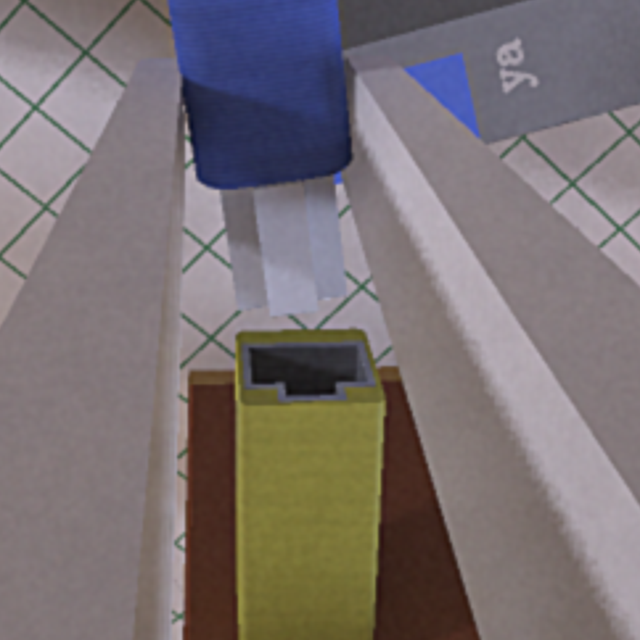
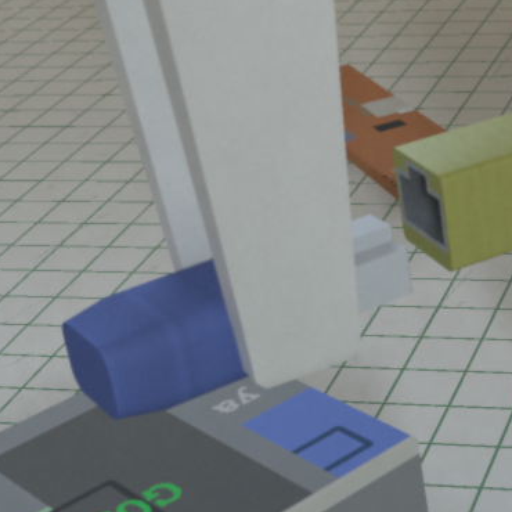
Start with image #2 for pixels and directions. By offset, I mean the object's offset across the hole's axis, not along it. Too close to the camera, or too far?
Too far.

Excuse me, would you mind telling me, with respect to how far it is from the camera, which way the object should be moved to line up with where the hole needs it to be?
Nearer the camera

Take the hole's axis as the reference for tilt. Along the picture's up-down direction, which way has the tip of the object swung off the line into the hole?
Upward

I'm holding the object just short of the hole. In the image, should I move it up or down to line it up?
up

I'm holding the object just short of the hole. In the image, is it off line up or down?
down

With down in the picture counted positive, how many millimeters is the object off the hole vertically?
4.6 mm

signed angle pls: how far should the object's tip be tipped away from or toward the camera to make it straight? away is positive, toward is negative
-7°

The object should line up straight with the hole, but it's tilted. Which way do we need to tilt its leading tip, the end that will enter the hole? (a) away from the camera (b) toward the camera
b
